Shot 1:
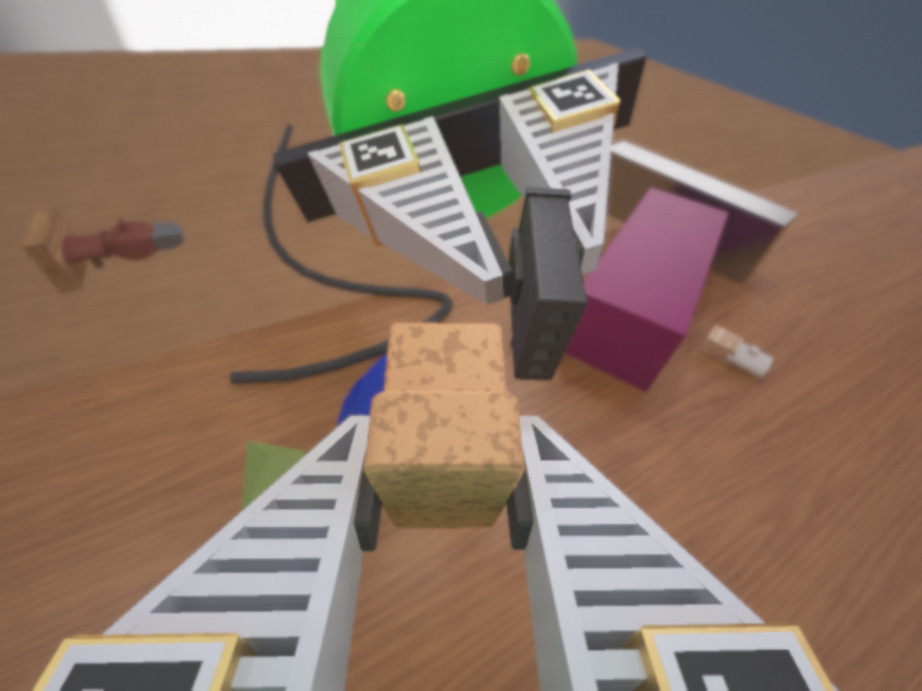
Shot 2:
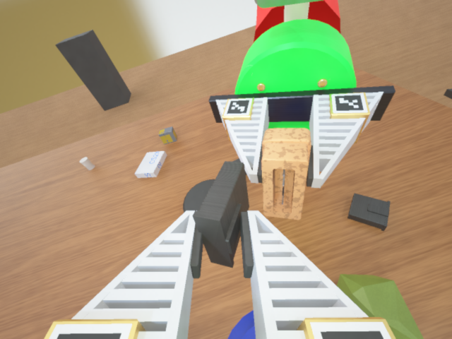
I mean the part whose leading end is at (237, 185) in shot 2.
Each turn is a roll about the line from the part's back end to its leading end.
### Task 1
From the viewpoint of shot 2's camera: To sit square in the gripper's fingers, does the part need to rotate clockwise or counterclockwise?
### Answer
clockwise

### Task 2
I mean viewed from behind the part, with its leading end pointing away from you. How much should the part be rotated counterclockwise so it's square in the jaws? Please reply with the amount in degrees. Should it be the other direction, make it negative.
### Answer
-10

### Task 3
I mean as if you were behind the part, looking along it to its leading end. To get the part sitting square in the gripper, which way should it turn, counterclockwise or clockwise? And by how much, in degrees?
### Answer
10° clockwise
